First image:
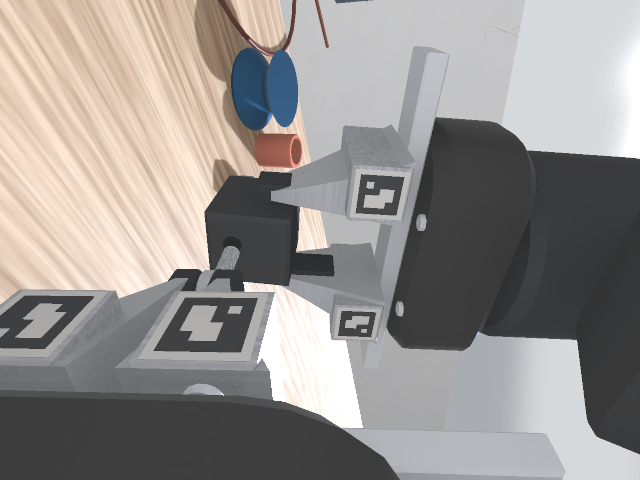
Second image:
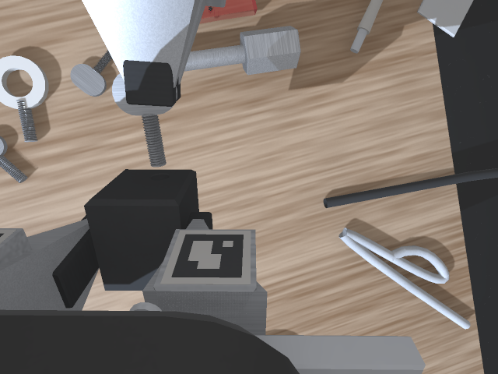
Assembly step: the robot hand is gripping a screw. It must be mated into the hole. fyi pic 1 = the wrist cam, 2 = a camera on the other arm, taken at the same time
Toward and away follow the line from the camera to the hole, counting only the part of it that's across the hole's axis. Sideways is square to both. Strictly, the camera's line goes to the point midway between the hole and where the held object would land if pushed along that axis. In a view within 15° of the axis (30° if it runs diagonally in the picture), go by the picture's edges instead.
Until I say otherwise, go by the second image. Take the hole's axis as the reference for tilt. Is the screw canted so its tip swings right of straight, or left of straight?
Right
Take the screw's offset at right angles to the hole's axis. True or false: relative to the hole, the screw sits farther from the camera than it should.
False
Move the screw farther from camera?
Yes
